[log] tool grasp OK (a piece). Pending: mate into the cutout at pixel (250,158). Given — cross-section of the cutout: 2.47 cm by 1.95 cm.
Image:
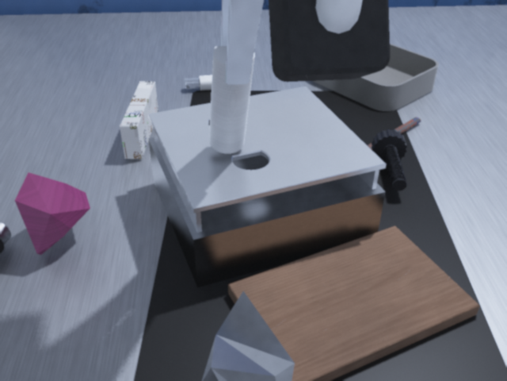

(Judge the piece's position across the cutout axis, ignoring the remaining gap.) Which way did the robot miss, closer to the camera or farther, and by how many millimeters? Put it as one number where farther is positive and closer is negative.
+13.1 mm
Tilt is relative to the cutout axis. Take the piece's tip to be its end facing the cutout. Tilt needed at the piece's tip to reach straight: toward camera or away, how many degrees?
Toward, 14°
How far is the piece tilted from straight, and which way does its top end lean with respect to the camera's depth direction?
14 degrees, top end toward the camera
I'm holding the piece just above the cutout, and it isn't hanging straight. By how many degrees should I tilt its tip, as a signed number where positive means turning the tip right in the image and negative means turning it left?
5°
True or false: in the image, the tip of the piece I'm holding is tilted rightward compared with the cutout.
False
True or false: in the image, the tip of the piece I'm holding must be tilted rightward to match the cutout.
True
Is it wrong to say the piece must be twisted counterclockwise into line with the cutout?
No
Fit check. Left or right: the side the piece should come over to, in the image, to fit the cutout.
Right
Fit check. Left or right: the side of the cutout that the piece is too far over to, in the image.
Left
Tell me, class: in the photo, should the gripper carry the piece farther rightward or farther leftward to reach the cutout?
It should carry it farther rightward.
